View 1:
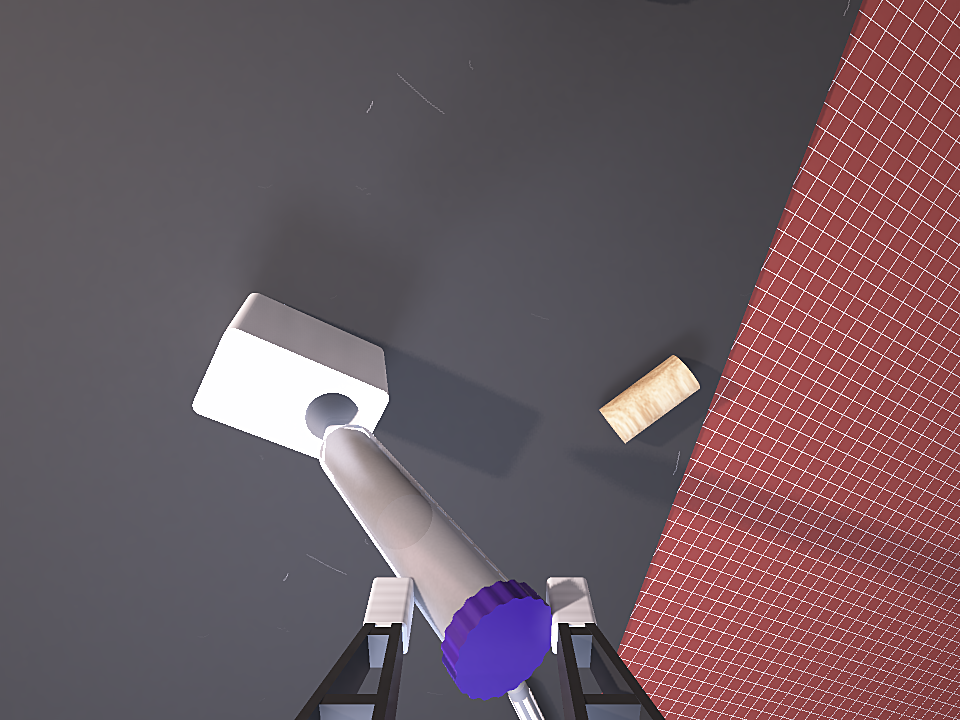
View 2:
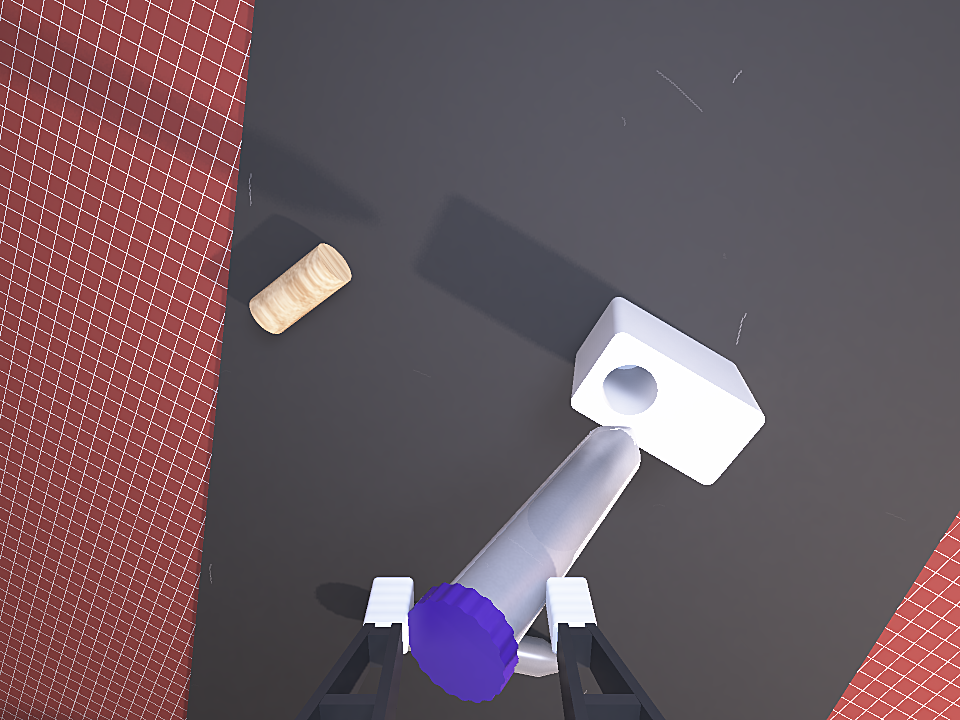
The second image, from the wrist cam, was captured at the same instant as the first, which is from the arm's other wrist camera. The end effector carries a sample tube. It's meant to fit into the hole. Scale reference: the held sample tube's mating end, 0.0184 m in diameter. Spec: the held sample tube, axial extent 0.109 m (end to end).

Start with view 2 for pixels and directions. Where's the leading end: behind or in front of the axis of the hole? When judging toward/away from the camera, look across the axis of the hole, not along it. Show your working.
View 2: leading end at x=628, y=432, hole at x=629, y=390
View 1: leading end at x=331, y=431, hole at x=332, y=417
Let g be the gap along the axis, d the offset away from view 2's camera, and s the offset to the right in view 2
s ≈ -1.9 mm
In view 2 it looks 13.9 mm out along the axis: 0.38 g + 0.92 d + 0.01 s = 13.9
In view 1 it looks 4.6 mm out along the axis: 0.42 g - 0.86 d + 0.29 s = 4.6
Solving: g = 23.4 mm, d = 5.5 mm
=> behind

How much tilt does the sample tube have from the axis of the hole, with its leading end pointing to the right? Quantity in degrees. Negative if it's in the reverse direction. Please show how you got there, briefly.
Leading end at x=628, y=432
50 mm back along its center line: x=570, y=504
If it were straight, that would be at x=635, y=517
The difference has a component of 64.2 px to the left
At about 3.83 px/mm, that's 64.2 / 3.83 = 16.8 mm
Its tail end leans asin(16.8 / 50) = 20° that way, so its leading end points to the right
=> 20
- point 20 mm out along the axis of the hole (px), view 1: x=330, y=442
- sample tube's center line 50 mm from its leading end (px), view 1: x=389, y=503
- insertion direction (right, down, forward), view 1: [-0.18, -0.33, 0.93]
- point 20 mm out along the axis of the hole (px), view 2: x=632, y=413
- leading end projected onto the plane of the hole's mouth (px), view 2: x=625, y=404
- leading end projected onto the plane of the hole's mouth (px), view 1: x=334, y=403

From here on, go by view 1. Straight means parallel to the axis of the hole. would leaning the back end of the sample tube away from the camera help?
yes

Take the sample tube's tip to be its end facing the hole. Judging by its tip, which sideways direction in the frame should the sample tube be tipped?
Right
